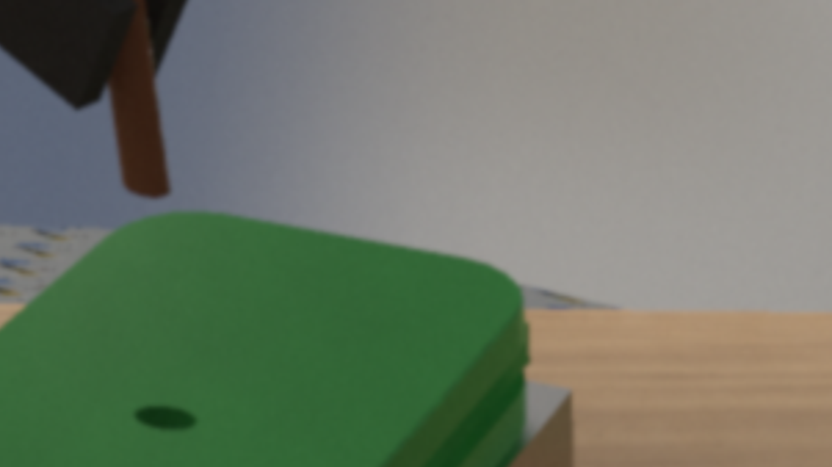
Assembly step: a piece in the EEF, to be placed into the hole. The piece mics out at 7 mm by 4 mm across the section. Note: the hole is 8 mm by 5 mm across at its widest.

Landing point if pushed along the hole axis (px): (165, 418)

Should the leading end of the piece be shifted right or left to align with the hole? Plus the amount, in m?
0.0000 m
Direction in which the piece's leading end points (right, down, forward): [0.16, 0.87, 0.47]

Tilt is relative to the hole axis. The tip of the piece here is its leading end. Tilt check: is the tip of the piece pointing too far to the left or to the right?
right

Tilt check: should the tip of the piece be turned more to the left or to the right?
left

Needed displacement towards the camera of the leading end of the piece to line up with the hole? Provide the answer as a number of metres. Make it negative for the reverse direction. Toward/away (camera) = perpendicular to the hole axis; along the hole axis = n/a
-0.0001

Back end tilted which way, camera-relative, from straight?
Toward the camera.

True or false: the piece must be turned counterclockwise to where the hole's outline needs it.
True

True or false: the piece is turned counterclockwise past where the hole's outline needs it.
False
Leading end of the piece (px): (146, 186)

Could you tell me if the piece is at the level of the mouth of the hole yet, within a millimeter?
No
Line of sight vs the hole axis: 60 degrees
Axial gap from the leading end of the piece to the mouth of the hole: 0.0304 m
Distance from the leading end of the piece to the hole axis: 0.0001 m
